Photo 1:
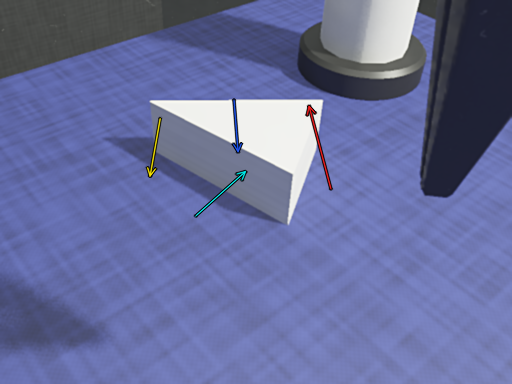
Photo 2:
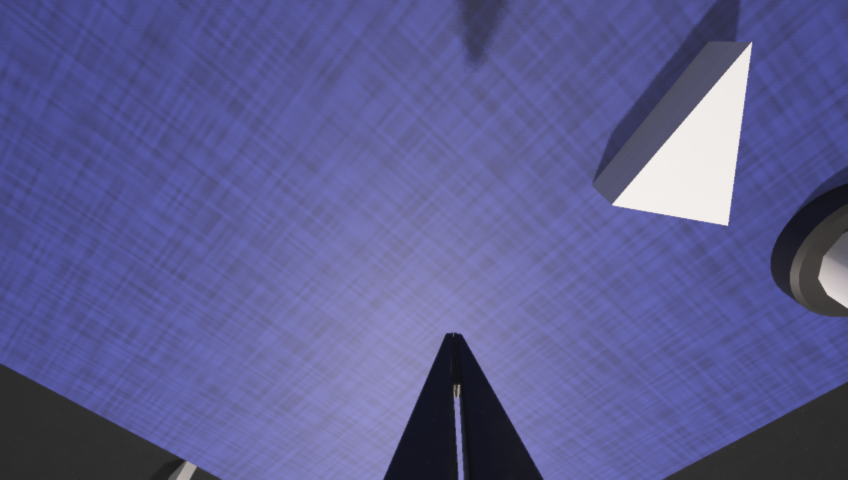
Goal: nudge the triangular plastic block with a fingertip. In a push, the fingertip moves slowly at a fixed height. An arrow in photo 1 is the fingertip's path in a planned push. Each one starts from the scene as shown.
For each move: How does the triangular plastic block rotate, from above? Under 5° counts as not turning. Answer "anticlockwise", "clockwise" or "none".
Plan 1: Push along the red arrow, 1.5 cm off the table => anticlockwise
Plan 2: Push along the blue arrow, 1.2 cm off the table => anticlockwise
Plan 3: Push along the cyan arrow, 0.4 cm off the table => none
